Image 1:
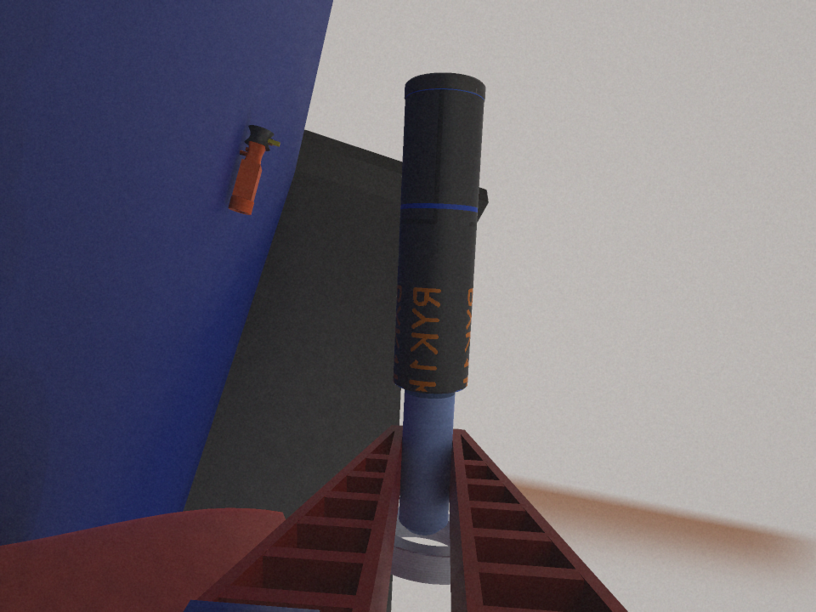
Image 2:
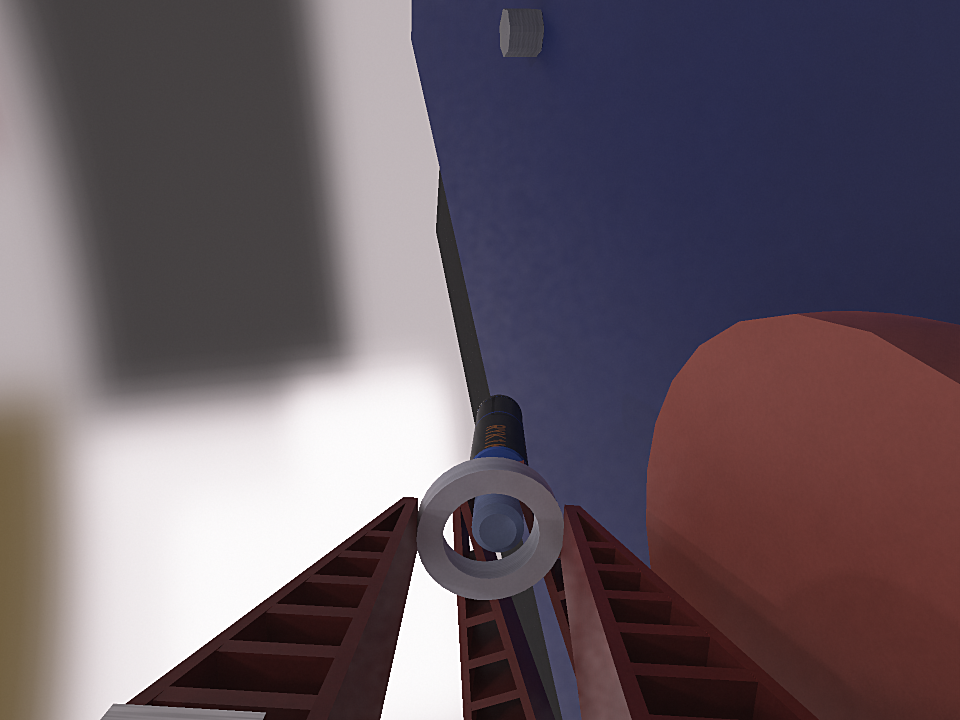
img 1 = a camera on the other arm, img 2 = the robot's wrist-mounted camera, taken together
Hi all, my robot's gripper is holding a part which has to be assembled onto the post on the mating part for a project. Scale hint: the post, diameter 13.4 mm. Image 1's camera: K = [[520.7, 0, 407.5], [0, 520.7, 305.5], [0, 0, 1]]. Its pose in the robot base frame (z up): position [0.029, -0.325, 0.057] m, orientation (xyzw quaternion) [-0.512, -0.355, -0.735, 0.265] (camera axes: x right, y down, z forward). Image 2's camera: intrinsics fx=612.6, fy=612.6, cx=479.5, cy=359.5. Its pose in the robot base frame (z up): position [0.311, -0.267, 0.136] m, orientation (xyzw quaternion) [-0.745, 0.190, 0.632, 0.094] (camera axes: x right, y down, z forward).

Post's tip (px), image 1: x=422, y=525
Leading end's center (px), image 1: x=426, y=528
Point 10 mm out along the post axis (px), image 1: x=421, y=560
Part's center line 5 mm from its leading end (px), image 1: x=423, y=546
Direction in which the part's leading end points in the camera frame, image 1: [0.14, -0.99, 0.06]
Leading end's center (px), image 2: x=488, y=521
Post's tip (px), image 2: x=497, y=531
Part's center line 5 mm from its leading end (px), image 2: x=490, y=532
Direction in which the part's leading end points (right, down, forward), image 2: [-0.10, -0.29, 0.95]
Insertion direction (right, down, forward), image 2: [0.03, -0.16, 0.99]
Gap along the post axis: 3.4 mm
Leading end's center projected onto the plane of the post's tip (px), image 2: x=488, y=515
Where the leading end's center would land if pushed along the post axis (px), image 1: x=426, y=517
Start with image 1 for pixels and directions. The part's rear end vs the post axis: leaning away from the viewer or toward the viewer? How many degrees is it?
Toward, 10 deg
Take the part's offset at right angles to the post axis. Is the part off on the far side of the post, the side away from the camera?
Yes
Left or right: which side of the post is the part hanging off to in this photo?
right
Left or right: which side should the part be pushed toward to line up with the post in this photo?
left
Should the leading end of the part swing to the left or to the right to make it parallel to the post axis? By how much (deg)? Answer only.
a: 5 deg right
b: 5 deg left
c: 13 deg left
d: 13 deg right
b
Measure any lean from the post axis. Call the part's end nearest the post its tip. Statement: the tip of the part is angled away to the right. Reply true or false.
true
